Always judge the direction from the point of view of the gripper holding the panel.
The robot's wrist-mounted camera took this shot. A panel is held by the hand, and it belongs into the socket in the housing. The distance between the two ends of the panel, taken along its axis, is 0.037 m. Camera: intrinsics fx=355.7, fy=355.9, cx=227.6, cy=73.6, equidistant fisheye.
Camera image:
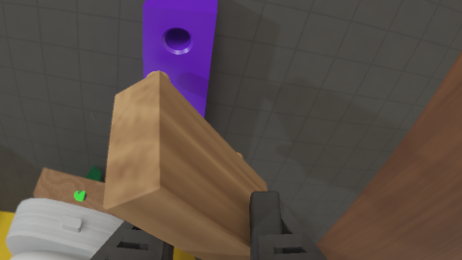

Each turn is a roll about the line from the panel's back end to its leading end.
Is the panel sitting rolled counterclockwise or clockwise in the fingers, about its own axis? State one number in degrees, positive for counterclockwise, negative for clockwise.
29
